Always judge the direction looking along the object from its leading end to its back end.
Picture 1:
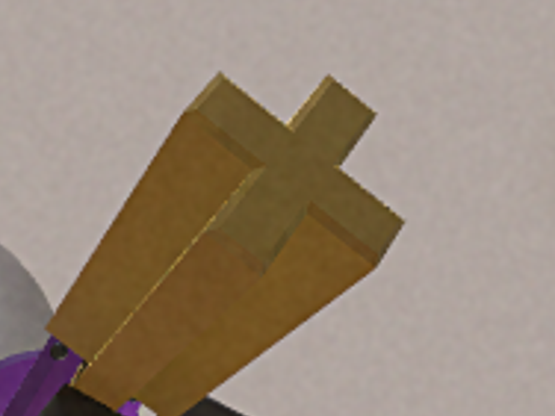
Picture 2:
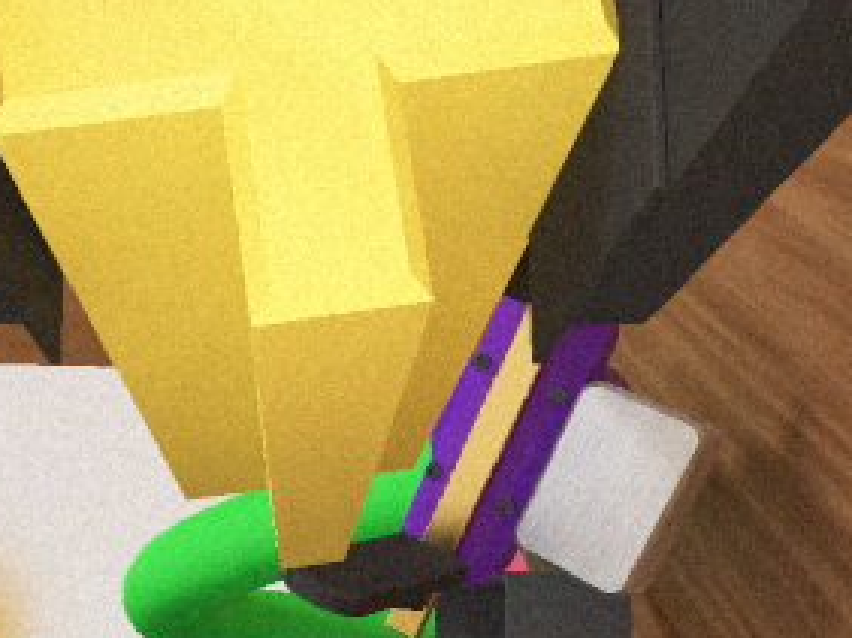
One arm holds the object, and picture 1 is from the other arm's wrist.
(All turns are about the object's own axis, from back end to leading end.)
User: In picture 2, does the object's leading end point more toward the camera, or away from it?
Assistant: Away
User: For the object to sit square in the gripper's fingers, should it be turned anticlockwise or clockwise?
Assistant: Anticlockwise
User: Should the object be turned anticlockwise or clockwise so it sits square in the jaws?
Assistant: Anticlockwise
